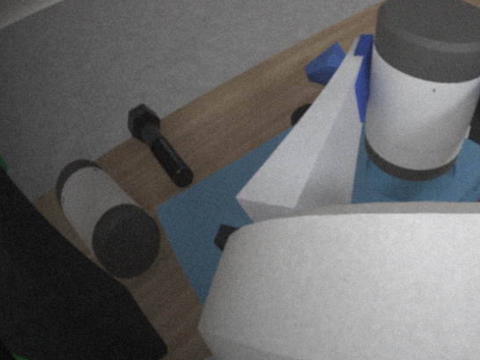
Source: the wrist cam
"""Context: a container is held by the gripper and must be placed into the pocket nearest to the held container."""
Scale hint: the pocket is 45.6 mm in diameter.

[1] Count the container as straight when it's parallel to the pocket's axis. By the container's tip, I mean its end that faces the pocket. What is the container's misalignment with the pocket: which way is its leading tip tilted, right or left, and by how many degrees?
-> Left, 7 degrees

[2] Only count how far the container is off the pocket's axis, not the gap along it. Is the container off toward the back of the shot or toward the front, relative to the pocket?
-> Toward the front

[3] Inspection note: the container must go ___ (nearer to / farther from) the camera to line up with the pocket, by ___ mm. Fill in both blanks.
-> Farther from, 2.0 mm
